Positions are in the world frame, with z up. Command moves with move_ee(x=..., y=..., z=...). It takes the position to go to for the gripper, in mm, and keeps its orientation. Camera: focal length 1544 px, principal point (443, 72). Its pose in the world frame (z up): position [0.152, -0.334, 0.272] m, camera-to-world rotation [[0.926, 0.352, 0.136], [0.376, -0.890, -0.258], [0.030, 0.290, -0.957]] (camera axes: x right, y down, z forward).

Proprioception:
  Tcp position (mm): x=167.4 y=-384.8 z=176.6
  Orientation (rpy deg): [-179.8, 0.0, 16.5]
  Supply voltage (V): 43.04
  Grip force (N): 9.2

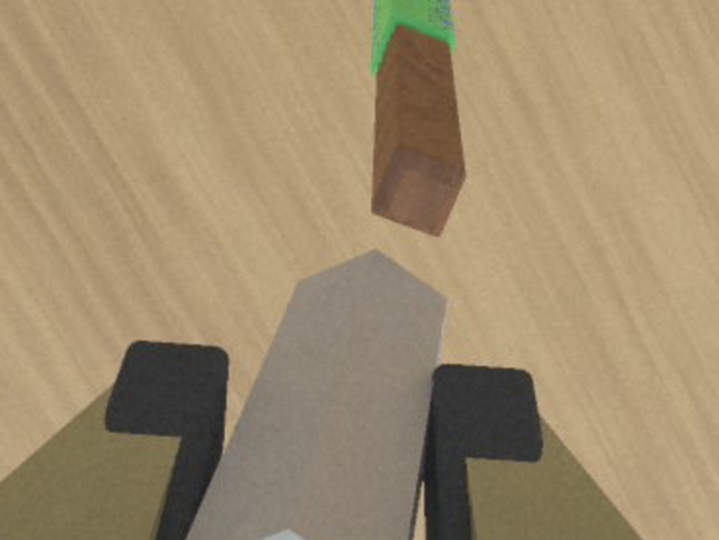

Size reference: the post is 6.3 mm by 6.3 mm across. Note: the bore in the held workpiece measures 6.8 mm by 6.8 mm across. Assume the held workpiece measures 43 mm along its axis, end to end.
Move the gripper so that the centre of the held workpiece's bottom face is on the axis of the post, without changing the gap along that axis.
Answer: move_ee(x=168.5, y=-376.8, z=176.6)

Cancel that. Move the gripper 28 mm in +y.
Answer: move_ee(x=167.4, y=-356.8, z=176.6)
